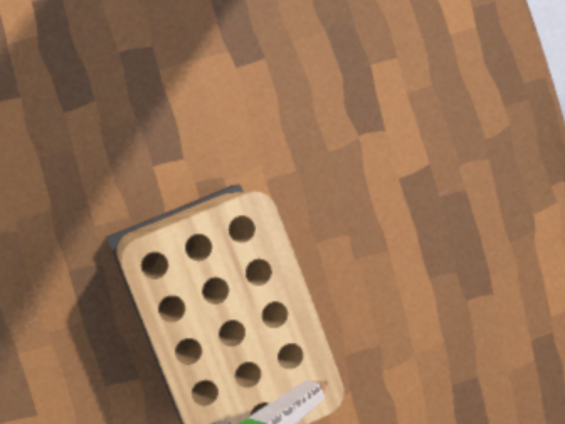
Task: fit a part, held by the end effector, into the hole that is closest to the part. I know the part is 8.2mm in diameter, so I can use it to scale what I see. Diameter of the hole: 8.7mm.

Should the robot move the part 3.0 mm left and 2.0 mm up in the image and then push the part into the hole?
Not yet. Tilt the part's rear end 29° right and 3° down in the image, pivoting on its leading end. Then make that move, and slide it straight in.
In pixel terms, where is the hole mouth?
(290, 356)
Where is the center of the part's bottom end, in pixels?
(325, 382)
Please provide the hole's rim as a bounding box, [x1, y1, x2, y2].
[277, 343, 303, 369]
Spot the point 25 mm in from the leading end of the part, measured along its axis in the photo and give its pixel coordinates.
(304, 398)
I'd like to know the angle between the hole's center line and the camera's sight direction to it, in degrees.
18
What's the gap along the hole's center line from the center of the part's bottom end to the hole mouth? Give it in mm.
30.2 mm
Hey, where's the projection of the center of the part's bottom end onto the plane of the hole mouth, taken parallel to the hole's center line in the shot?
(299, 361)
